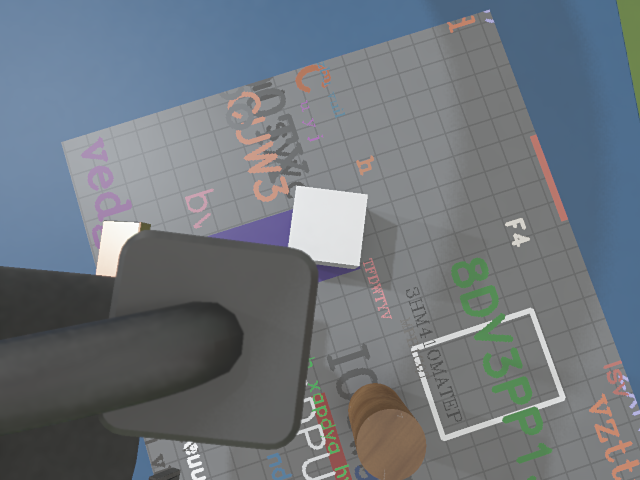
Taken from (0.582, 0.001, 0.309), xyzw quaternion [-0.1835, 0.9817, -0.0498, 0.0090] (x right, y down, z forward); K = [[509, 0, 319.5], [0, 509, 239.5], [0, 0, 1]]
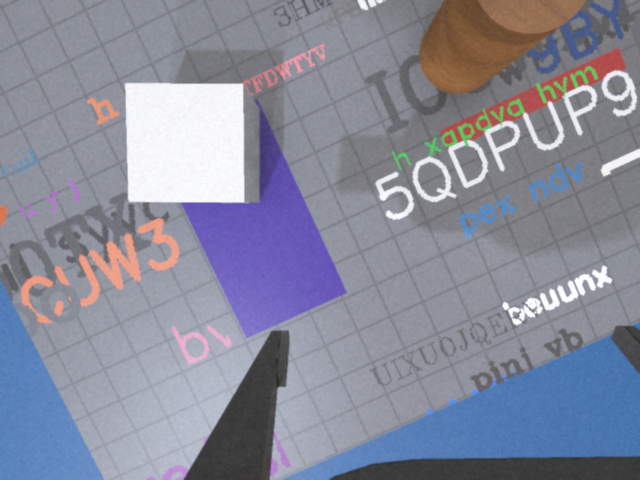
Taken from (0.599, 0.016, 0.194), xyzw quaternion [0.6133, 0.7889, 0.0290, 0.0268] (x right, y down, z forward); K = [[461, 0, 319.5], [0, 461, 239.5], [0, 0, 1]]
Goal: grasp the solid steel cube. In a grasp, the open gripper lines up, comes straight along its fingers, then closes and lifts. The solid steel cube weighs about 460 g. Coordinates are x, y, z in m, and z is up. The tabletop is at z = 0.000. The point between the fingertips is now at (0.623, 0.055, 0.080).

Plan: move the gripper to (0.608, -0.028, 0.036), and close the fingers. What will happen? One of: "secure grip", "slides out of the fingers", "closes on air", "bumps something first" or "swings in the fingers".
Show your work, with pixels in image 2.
Open fingertips: (72, 198) and (308, 195)
Their height above the table: 0.036 m
Way in: clear.
The fingers overlap it by 0.004 m from their tips.
Width at the pads: 0.038 m
Once gripped, the pads press on it head-on.
Weight: about 460 g
Center of mass: (200, 150)
The pads can hold that.
Answer: secure grip

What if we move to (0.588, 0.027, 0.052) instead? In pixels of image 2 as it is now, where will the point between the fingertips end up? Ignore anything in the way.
(367, 178)

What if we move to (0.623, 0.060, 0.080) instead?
(468, 338)

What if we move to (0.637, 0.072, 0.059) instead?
(470, 373)

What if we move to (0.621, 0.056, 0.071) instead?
(442, 319)

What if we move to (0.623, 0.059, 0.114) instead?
(522, 395)

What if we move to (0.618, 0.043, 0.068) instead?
(400, 295)

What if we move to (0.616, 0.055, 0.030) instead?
(417, 275)

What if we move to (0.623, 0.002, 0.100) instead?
(226, 297)
